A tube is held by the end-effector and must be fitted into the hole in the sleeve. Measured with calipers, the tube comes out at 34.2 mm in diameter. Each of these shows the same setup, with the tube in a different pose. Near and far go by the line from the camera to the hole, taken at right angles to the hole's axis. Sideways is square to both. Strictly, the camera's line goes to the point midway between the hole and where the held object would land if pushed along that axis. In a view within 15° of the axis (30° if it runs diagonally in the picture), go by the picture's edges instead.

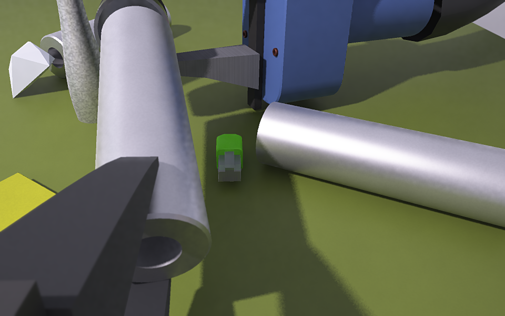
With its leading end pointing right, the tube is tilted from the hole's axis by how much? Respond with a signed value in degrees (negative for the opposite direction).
-1
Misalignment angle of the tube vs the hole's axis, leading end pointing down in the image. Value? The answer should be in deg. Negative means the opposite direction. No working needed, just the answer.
-14
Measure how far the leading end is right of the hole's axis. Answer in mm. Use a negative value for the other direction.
+2.6
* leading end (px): (138, 39)
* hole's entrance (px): (133, 31)

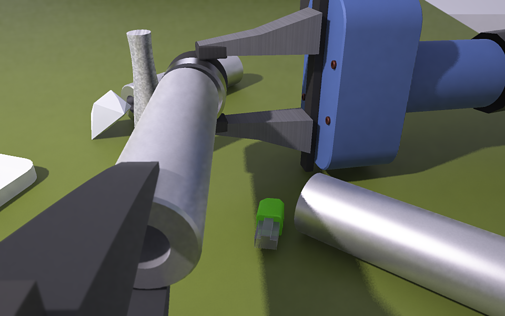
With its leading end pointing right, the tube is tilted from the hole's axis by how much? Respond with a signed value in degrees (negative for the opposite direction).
-1
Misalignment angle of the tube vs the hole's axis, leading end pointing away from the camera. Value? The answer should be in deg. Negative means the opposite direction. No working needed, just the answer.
0
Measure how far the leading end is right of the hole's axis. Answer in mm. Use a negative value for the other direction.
-1.8
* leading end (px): (187, 98)
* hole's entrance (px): (191, 97)

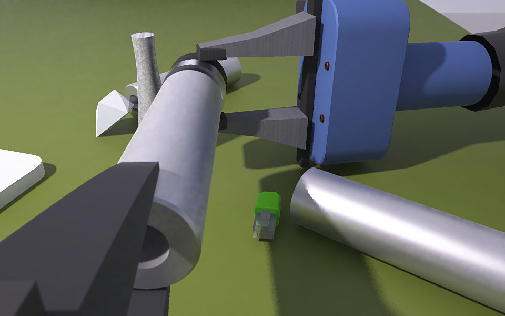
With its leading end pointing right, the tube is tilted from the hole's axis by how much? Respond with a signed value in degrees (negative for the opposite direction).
0
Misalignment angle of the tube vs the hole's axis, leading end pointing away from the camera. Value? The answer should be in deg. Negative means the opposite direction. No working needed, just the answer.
0
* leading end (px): (190, 100)
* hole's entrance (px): (193, 96)

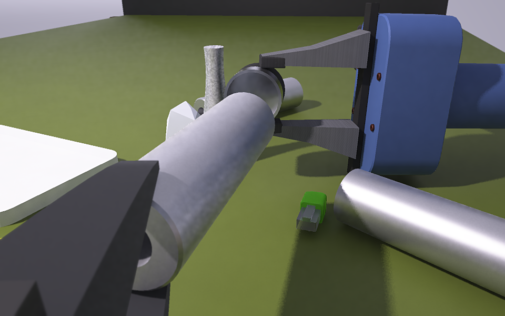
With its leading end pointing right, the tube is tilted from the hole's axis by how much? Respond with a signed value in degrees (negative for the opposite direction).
+6
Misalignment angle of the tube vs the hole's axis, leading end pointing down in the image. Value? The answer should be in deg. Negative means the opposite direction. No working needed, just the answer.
0
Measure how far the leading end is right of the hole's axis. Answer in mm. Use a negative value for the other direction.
+3.5
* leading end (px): (244, 123)
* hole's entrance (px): (252, 98)

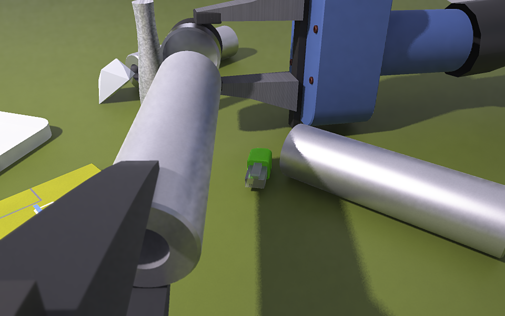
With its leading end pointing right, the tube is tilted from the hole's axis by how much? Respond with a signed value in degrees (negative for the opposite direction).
-1
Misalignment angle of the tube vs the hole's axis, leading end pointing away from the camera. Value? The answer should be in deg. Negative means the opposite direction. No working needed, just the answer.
-3
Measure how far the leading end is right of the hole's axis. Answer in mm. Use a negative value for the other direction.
+4.6
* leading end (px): (189, 82)
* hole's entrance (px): (190, 57)

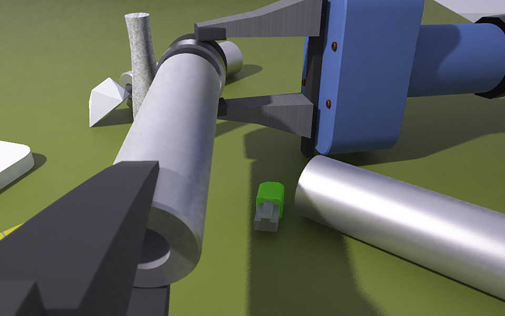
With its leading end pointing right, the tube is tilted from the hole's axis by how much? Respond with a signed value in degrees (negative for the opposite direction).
-2
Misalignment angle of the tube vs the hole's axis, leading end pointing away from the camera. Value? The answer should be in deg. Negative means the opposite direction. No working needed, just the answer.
-4
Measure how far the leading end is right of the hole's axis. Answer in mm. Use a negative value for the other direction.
0.0
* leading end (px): (188, 84)
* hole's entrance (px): (190, 79)

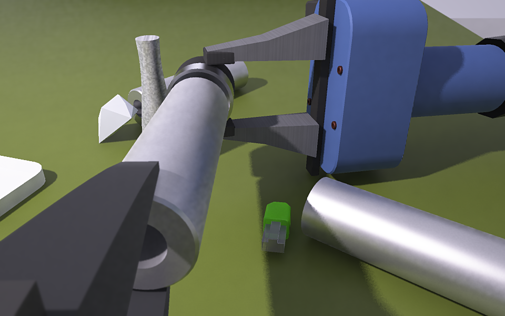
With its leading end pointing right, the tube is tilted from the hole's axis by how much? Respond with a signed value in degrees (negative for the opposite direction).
+2
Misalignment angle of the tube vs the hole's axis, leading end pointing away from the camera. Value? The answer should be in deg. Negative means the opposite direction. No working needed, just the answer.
+1
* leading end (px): (197, 108)
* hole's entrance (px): (199, 102)

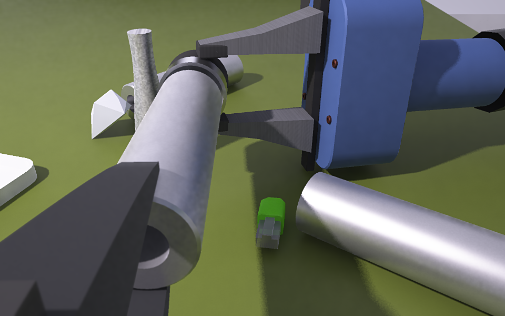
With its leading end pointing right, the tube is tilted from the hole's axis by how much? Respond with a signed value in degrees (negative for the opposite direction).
0
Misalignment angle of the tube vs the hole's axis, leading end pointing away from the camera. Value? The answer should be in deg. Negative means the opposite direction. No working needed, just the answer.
0
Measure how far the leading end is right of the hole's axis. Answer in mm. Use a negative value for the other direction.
0.0
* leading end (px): (190, 100)
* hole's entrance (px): (192, 96)
